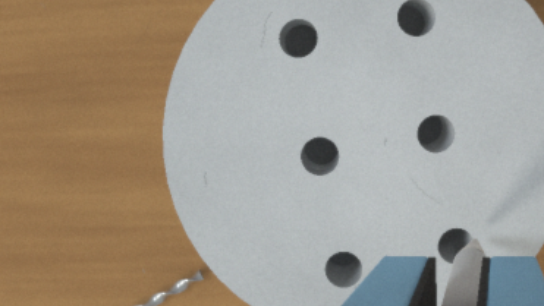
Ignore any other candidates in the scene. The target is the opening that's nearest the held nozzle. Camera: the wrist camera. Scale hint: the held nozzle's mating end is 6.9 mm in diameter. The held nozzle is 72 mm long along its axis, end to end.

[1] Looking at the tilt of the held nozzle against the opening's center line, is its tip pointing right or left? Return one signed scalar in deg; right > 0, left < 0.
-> +14
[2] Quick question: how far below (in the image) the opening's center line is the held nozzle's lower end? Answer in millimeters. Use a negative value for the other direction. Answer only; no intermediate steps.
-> -2
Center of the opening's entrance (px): (456, 246)
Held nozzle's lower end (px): (475, 241)
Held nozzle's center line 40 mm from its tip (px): (465, 294)
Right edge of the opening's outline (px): (474, 245)
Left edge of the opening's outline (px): (437, 247)
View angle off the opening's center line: 17 degrees
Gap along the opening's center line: 5 mm
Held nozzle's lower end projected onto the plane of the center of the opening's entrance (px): (470, 236)
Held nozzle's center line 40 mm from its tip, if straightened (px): (519, 292)
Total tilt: 14 degrees
